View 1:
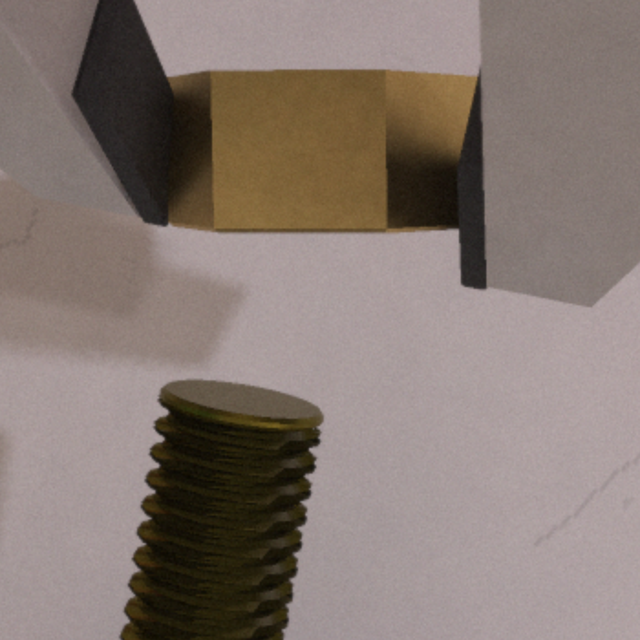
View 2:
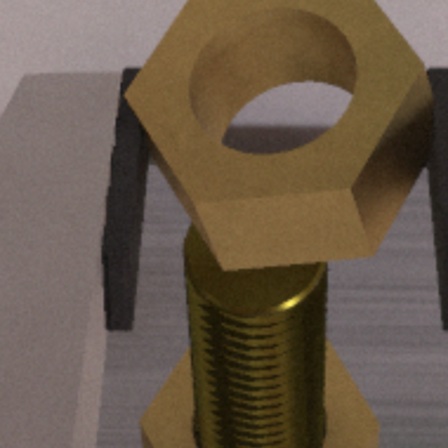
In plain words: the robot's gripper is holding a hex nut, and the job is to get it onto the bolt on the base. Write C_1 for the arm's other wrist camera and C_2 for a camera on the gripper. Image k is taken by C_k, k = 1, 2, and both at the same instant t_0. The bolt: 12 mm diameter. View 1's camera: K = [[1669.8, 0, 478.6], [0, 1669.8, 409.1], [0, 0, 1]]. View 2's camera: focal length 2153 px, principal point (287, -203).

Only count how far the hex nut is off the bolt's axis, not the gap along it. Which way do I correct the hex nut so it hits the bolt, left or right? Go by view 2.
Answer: left
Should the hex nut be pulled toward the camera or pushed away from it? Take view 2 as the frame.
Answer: pulled
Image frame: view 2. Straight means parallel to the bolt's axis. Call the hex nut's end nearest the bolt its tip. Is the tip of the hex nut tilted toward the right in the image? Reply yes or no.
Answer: yes
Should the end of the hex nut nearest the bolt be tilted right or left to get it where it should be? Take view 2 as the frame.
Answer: left
